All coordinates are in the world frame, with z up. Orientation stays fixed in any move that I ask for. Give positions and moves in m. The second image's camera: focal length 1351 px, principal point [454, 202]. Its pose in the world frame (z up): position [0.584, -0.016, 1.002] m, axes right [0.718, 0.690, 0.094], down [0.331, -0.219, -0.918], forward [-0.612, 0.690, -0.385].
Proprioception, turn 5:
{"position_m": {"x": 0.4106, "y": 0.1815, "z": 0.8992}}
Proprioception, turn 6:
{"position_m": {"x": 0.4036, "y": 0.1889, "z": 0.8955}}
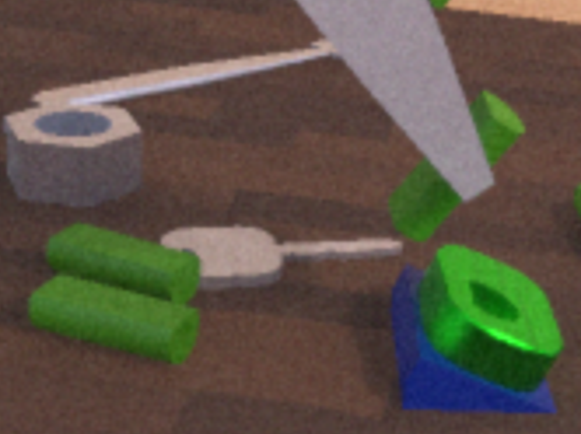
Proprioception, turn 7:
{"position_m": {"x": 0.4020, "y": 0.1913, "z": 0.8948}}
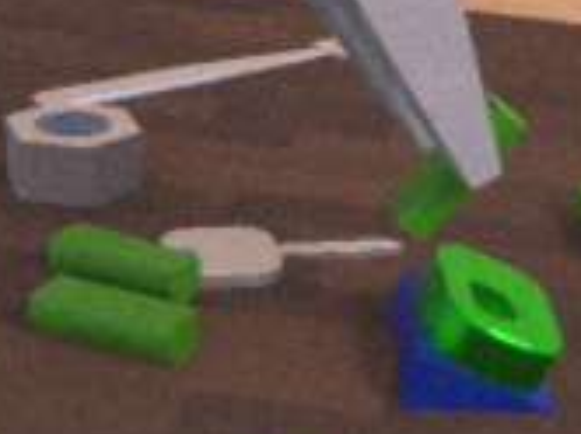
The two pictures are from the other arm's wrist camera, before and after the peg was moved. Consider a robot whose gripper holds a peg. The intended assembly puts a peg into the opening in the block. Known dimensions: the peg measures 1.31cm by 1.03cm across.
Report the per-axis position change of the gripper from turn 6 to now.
{"x": -0.0016, "y": 0.0024, "z": -0.0007}
